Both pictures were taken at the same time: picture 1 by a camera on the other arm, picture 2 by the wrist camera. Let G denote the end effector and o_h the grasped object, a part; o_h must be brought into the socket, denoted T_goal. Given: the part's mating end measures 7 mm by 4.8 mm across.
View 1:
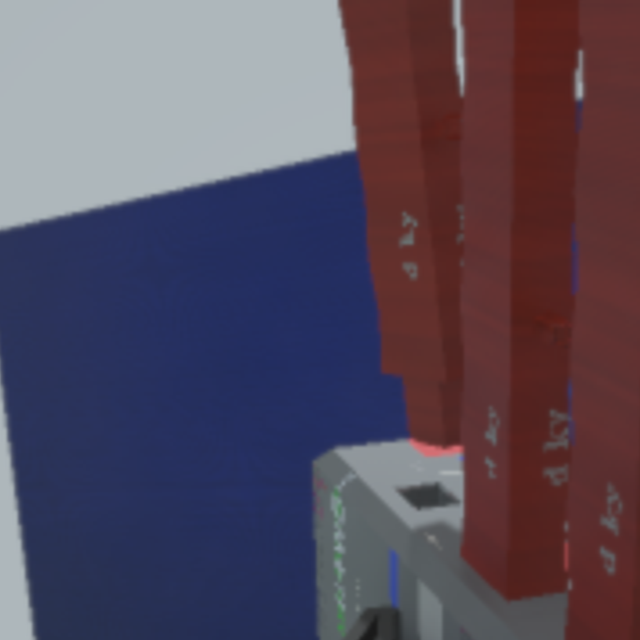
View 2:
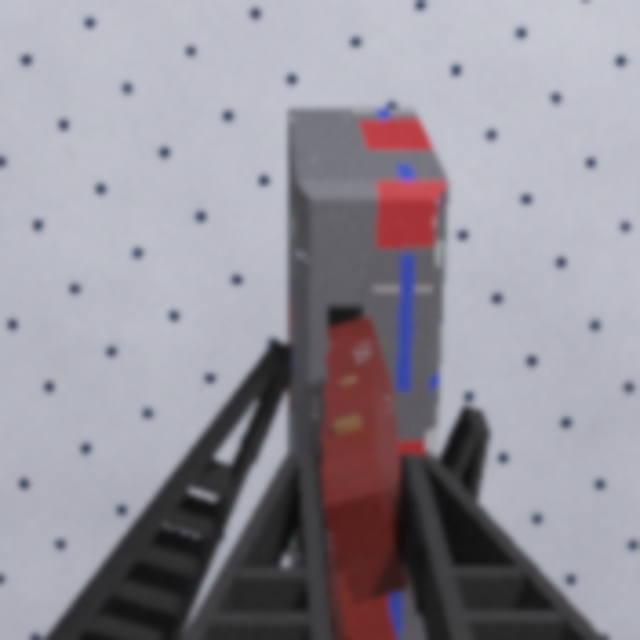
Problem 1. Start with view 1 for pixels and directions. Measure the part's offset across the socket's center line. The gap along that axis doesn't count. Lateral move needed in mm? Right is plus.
-2 mm
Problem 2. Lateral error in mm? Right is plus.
2 mm
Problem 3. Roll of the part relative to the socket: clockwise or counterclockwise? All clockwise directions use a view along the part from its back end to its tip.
counterclockwise
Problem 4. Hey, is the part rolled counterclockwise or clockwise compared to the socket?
counterclockwise
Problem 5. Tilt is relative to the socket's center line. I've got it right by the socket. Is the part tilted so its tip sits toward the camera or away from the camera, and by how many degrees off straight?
Tip toward the camera, 4°
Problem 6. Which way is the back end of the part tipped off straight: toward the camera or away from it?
The back end is tipped away from the camera.
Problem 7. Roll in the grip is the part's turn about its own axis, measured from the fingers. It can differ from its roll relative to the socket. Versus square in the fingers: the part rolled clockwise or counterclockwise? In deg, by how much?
17 degrees counterclockwise
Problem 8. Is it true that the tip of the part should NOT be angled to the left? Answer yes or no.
no
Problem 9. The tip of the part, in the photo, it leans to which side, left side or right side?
right
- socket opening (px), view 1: [428, 495]
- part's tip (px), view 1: [443, 441]
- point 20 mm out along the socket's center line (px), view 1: [426, 334]
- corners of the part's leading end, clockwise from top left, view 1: [415, 442], [441, 434], [472, 441], [445, 449]
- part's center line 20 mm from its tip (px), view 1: [425, 276]
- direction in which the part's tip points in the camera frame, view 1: [0.11, 0.96, 0.26]
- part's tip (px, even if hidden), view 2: [360, 344]
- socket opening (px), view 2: [344, 329]
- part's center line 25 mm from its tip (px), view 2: [361, 398]
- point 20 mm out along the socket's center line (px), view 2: [353, 381]
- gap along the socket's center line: 7 mm
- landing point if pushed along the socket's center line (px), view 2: [357, 328]
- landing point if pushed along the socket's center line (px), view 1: [443, 493]
